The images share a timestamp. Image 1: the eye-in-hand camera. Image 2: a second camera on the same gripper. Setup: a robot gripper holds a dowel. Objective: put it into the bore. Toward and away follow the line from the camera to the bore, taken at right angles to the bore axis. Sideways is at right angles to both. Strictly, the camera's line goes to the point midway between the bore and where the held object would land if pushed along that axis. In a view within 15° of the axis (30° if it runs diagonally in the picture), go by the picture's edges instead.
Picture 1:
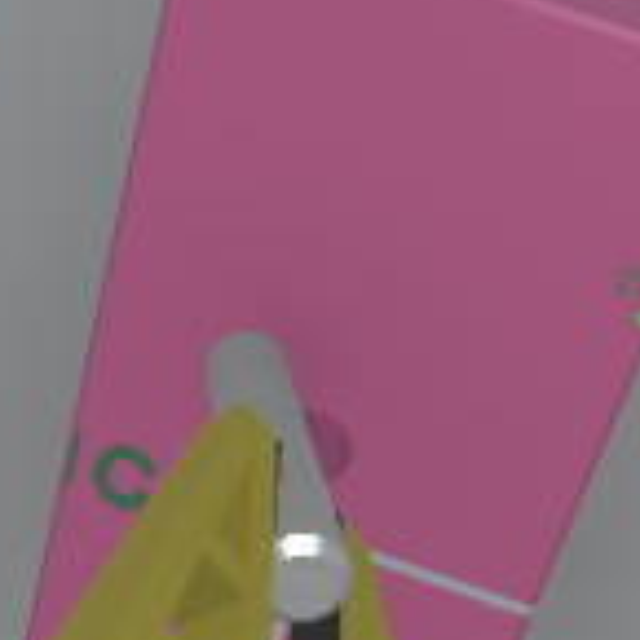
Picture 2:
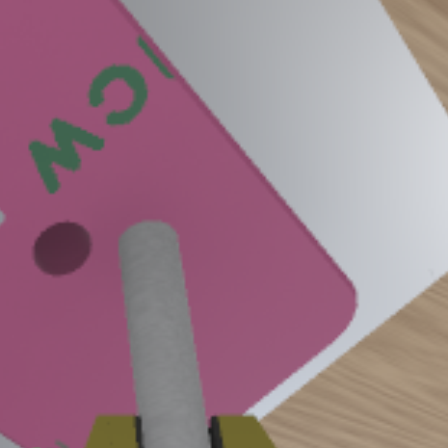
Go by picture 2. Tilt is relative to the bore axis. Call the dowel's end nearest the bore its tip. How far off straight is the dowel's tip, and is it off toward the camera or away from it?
9°, toward the camera
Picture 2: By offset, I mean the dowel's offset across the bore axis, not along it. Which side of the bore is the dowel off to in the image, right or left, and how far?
Right, 12 mm
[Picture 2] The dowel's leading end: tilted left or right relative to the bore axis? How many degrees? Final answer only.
Right, 17°
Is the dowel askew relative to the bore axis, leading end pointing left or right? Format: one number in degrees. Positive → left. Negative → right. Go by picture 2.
-17
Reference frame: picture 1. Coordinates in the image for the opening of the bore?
(313, 447)
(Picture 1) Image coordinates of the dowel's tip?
(244, 363)
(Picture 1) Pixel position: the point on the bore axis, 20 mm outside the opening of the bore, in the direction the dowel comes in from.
(276, 524)
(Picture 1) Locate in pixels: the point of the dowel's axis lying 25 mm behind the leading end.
(269, 458)
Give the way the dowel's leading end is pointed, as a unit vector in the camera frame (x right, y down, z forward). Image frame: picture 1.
[-0.13, -0.52, 0.84]
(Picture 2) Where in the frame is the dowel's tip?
(146, 235)
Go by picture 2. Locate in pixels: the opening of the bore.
(62, 249)
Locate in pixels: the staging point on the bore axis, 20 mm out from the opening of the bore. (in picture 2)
(101, 323)
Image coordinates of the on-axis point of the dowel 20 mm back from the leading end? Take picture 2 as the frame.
(161, 340)
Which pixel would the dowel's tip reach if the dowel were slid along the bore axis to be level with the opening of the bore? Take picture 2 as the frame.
(144, 231)
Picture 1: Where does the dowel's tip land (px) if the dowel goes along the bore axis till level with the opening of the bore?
(246, 359)
